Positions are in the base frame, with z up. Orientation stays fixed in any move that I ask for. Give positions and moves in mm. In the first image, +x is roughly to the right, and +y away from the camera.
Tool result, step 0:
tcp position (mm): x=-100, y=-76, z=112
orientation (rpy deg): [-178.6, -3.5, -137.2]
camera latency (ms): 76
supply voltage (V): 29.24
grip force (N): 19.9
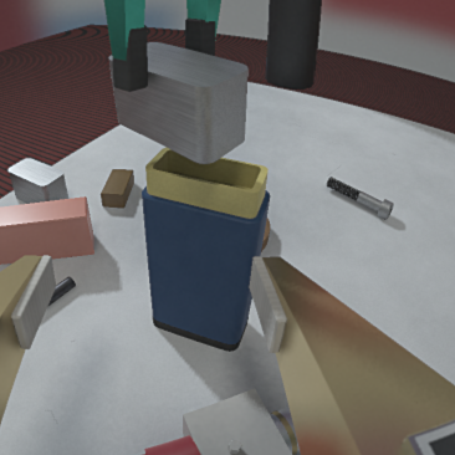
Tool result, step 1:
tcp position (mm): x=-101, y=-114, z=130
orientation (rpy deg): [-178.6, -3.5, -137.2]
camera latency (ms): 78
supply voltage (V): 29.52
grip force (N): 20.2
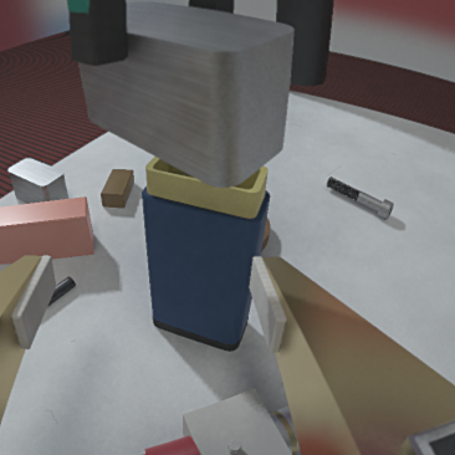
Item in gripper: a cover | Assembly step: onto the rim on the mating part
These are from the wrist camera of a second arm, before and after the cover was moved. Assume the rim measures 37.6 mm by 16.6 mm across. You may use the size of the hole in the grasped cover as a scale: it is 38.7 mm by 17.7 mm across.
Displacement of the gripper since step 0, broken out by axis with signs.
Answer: x=-1, y=-38, z=18
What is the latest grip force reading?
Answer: 20.2 N
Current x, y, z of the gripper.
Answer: x=-101, y=-114, z=130
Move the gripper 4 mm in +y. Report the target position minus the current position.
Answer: x=0, y=4, z=0
